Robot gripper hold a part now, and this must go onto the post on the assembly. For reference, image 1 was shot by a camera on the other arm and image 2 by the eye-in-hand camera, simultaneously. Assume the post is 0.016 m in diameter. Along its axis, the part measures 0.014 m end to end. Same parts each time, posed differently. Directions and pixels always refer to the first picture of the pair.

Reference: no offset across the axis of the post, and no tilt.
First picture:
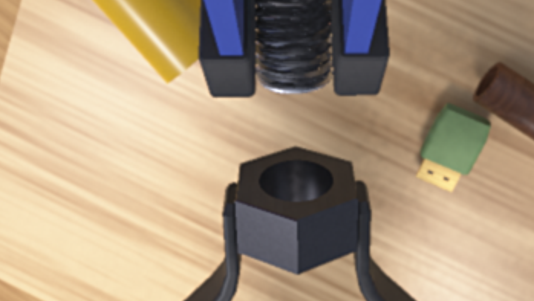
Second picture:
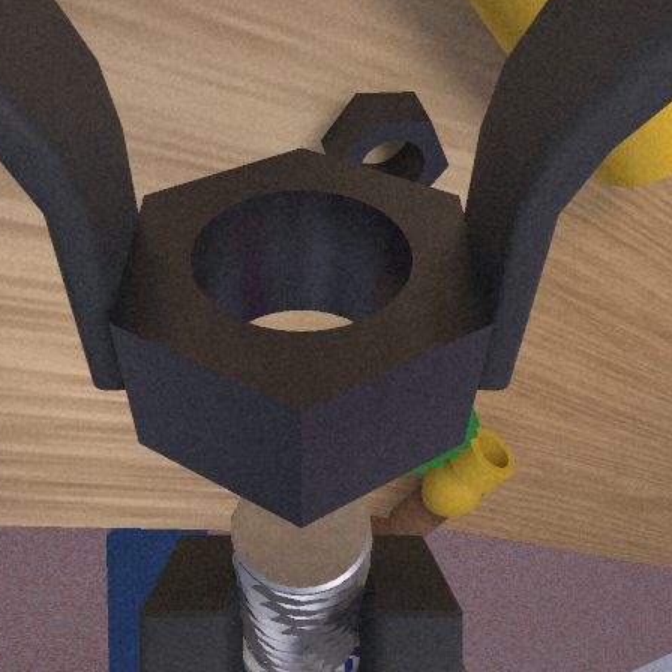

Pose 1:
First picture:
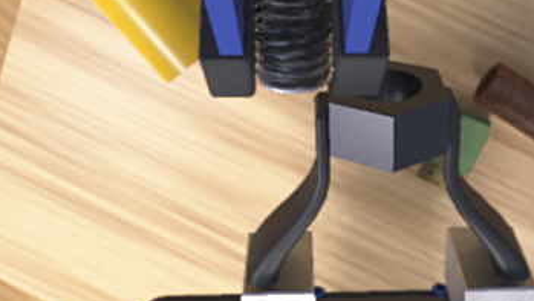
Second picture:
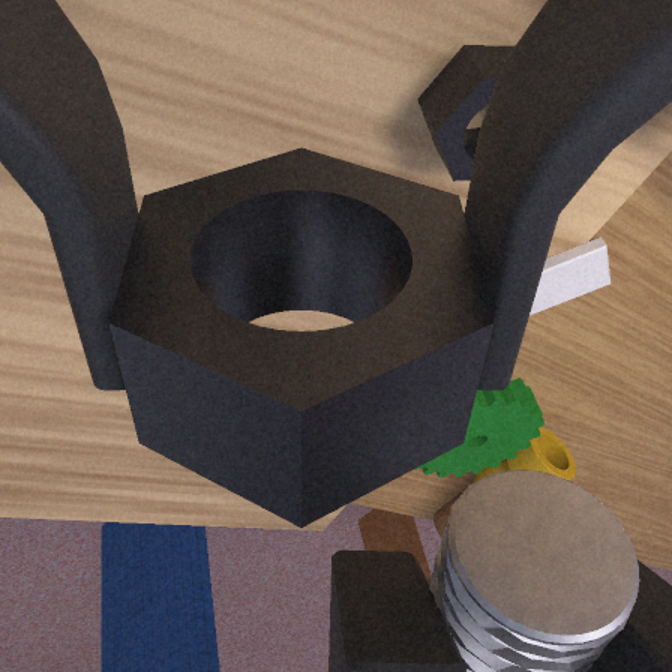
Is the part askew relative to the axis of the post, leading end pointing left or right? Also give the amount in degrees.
1° left
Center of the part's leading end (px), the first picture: [385, 84]
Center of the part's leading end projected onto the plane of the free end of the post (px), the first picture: [387, 54]

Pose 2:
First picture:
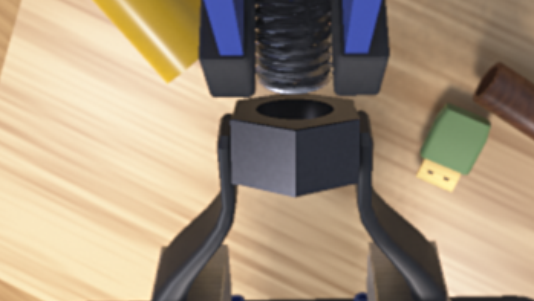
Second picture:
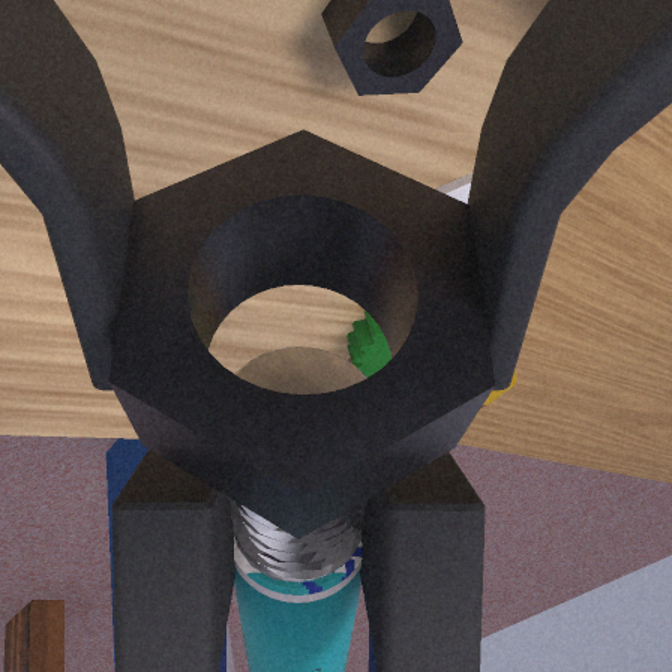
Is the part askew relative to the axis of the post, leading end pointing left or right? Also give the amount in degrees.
1° right
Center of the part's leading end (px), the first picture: [294, 108]
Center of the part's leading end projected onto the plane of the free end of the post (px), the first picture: [294, 78]
